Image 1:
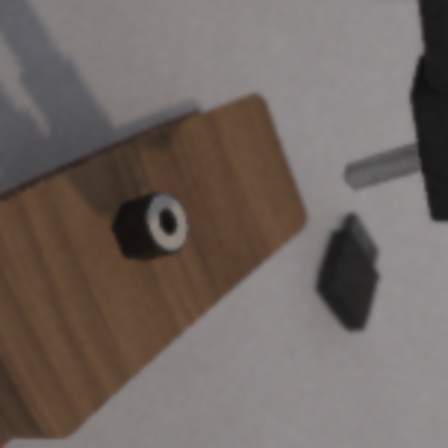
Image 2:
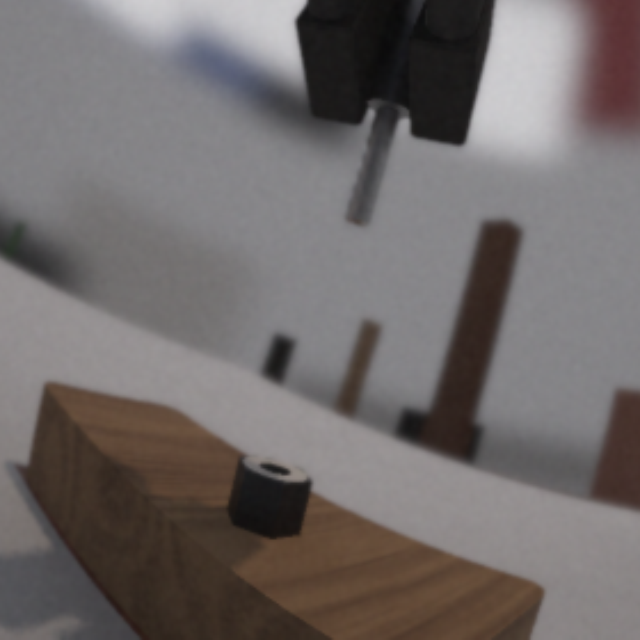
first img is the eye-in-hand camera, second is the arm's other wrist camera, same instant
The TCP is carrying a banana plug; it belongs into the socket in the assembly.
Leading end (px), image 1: (349, 177)
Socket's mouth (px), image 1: (167, 222)
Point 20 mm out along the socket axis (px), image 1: (258, 195)
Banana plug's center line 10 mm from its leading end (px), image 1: (411, 158)
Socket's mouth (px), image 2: (275, 469)
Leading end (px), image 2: (355, 225)
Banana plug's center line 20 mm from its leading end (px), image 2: (392, 97)
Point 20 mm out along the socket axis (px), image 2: (309, 337)
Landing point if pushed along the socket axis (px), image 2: (290, 475)
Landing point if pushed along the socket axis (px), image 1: (162, 231)
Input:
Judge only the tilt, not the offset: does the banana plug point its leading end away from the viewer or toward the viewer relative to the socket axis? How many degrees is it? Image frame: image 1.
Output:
3° away
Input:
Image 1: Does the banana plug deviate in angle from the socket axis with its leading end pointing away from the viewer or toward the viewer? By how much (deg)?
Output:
3° away
